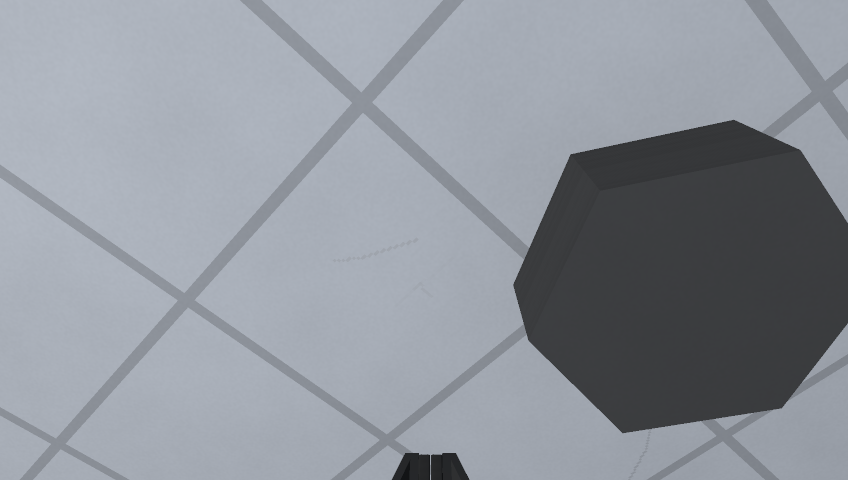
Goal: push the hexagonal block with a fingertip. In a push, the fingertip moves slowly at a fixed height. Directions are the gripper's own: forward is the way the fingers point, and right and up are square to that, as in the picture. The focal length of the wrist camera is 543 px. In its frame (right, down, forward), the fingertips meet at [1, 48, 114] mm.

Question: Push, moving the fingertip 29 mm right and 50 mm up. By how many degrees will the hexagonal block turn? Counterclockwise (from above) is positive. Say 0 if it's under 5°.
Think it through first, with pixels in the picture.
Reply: The push goes from [430, 467] to [601, 256].
In the picture, it goes mostly up.
The center of mass is at [676, 281]. Projected to the push's height, it's at [688, 295].
The push's line passes left of the center of mass.
Pushing up, left of the center of mass, turns it clockwise.
Answer: -34
